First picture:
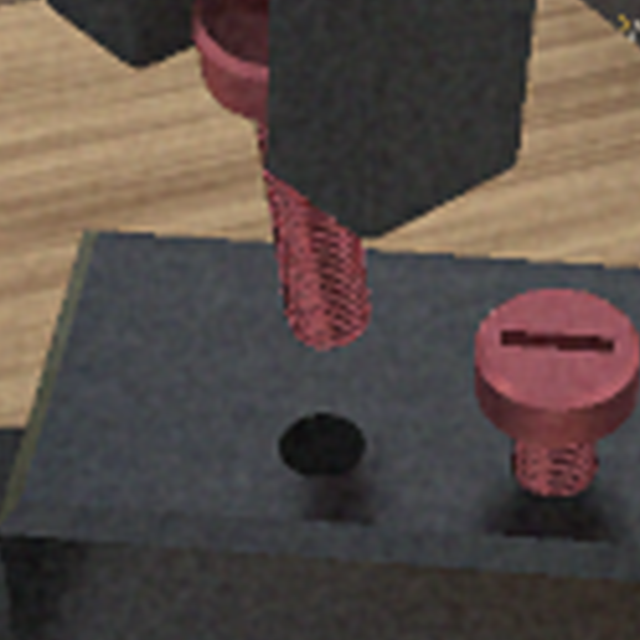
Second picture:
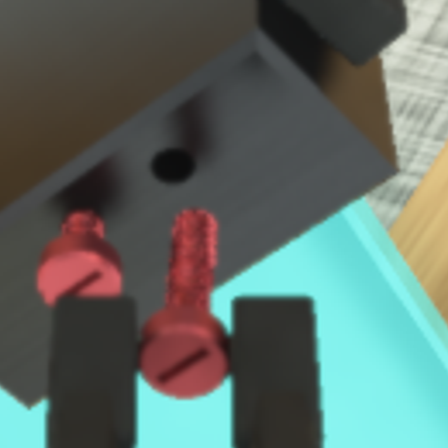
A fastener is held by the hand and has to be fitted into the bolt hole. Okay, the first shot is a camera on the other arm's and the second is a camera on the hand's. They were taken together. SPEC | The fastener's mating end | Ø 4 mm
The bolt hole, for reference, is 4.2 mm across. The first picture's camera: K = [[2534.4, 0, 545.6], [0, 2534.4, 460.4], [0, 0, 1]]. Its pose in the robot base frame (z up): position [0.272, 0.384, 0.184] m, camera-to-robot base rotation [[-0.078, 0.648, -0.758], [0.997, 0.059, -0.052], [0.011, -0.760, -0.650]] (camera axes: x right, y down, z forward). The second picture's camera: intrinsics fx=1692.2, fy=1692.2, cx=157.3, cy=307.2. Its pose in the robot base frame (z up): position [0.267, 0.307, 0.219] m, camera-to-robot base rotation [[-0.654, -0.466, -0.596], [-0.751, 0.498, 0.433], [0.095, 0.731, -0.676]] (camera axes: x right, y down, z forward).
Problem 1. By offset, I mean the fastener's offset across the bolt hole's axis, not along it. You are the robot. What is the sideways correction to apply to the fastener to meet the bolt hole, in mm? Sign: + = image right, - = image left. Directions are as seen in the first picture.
-0.8 mm
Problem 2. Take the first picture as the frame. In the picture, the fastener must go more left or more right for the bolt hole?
More left
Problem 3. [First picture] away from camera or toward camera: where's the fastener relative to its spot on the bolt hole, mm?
away from camera, 3.2 mm
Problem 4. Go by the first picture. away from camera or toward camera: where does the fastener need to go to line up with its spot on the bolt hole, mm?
toward camera, 3.2 mm
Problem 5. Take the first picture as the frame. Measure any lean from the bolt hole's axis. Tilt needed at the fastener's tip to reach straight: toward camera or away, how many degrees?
Toward, 6°
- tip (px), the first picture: (329, 317)
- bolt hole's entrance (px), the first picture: (322, 445)
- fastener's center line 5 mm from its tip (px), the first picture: (319, 250)
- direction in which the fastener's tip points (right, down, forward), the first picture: [0.02, 0.57, 0.82]
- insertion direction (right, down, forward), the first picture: [-0.02, 0.66, 0.75]
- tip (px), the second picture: (195, 226)
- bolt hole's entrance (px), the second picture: (172, 166)
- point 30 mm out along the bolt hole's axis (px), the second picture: (171, 398)
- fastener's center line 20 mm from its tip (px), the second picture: (183, 361)
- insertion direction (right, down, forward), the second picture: [0.01, -0.67, 0.74]
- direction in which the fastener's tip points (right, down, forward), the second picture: [0.07, -0.58, 0.81]
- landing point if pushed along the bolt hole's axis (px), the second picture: (194, 188)
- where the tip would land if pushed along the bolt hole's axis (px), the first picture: (334, 396)
